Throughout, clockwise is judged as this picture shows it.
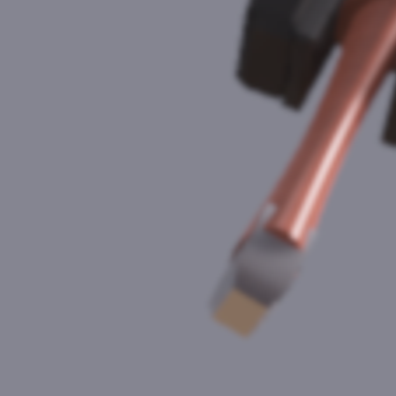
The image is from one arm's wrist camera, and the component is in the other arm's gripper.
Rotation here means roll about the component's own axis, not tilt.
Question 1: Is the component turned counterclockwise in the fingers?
no

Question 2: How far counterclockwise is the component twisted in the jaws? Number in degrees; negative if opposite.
-16
